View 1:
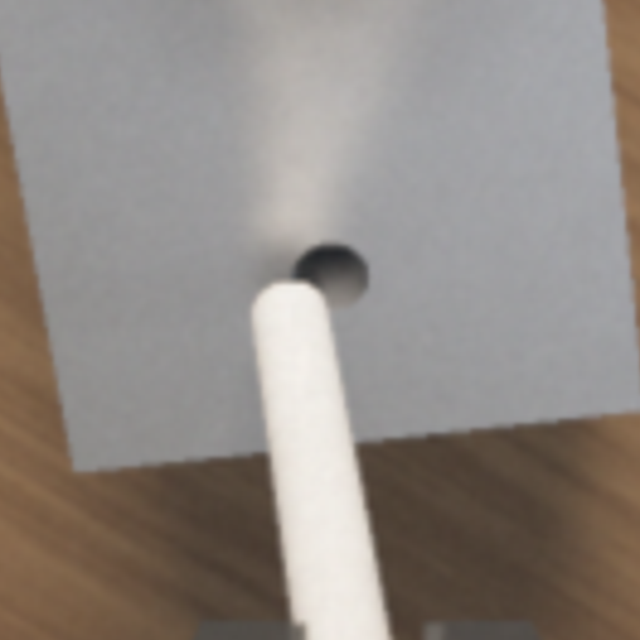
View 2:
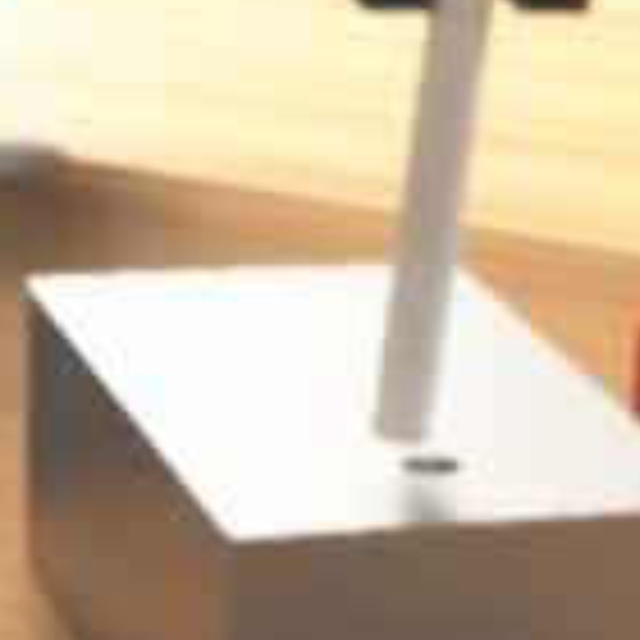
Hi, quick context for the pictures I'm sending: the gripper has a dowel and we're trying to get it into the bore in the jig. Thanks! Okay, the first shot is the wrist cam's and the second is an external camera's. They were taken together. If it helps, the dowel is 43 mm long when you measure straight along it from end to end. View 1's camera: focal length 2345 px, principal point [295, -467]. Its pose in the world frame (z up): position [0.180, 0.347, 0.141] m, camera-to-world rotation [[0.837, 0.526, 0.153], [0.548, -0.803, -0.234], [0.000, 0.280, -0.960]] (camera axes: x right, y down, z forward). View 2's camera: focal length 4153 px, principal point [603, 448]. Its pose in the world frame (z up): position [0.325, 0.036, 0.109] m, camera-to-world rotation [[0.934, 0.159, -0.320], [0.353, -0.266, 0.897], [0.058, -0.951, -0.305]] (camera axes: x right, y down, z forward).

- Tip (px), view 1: [289, 315]
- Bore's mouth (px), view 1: [330, 276]
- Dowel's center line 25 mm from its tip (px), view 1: [339, 623]
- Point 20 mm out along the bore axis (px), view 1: [336, 511]
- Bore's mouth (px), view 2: [431, 464]
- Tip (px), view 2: [400, 437]
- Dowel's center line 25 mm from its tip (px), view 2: [451, 69]
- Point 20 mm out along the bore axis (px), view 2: [444, 175]
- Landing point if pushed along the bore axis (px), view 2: [398, 470]
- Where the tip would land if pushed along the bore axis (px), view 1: [289, 292]
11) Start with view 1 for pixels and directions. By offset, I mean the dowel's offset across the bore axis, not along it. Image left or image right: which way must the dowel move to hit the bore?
Image right
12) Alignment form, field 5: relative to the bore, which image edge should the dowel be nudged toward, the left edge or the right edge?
Right edge
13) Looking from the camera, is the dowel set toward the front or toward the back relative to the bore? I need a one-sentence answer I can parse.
It is set toward the back.
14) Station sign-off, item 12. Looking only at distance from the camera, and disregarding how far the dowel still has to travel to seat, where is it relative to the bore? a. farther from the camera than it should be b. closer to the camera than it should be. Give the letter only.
a
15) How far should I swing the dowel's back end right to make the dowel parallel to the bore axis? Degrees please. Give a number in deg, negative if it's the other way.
-5.6
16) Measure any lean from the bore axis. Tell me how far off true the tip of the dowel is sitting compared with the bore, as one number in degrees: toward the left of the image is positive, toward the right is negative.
5.6°
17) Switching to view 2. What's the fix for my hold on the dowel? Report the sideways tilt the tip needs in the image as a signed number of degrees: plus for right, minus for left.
5.2°
